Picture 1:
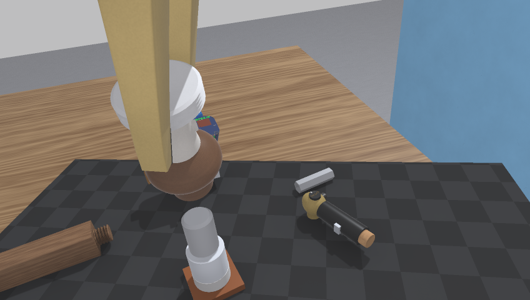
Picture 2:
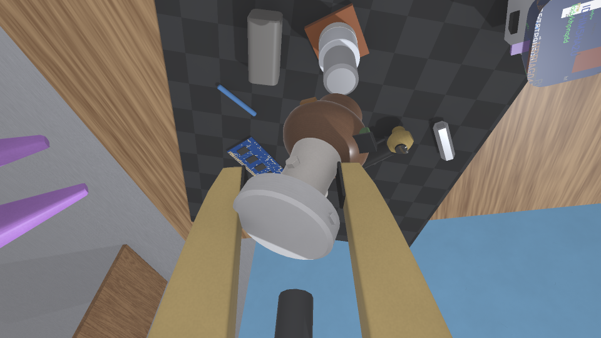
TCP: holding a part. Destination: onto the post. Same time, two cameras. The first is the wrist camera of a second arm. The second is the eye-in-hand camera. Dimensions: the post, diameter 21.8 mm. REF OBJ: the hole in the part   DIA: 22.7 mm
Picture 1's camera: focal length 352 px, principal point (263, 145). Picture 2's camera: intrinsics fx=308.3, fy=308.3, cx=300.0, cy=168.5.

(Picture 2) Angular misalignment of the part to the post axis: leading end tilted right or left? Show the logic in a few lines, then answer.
Leading end at (338, 114)
50 mm back along its center line: (307, 175)
If it were straight, that would be at (342, 178)
The difference has a component of 35.2 px left
At about 2.26 px/mm, that's 35.2 / 2.26 = 15.6 mm
Its back end leans asin(15.6 / 50) = 18° that way, so its leading end points right
=> right
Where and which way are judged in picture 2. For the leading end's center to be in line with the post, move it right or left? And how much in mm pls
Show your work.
Leading end at (338, 114), post at (341, 81)
Gap along the axis ≈ 30.1 mm
Pushed straight on, it lands at (336, 87)
Its miss has a component of 4.6 px left
Scale that way ≈ 1.63 px/mm
Offset = 4.6 / 1.63 = 2.8 mm
=> 2.8 mm right
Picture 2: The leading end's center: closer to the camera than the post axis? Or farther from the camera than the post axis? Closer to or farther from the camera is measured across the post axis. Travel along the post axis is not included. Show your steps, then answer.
Picture 2: leading end at (338, 114), post at (341, 81)
Picture 1: leading end at (192, 183), post at (196, 215)
Let g be the gap along the axis, d the offset away from picture 2's camera, and s the offset to the right in picture 2
s ≈ -2.8 mm
In picture 2 it looks 17.1 mm out along the axis: 0.46 g + 0.89 d + 0.01 s = 17.1
In picture 1 it looks 20.3 mm out along the axis: 0.75 g - 0.12 d + 0.65 s = 20.3
Solving: g = 30.1 mm, d = 3.7 mm
=> farther
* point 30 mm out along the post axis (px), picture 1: (187, 181)
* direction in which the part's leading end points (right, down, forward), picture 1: [0.05, 0.63, 0.77]
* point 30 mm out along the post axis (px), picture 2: (343, 108)
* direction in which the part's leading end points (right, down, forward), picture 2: [0.36, -0.67, 0.65]
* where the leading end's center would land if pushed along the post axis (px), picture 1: (201, 217)
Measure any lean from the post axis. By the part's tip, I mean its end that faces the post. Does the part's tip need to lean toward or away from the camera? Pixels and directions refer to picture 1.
It needs to lean toward the camera.
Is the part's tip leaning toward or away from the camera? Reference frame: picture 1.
It's leaning away from the camera.
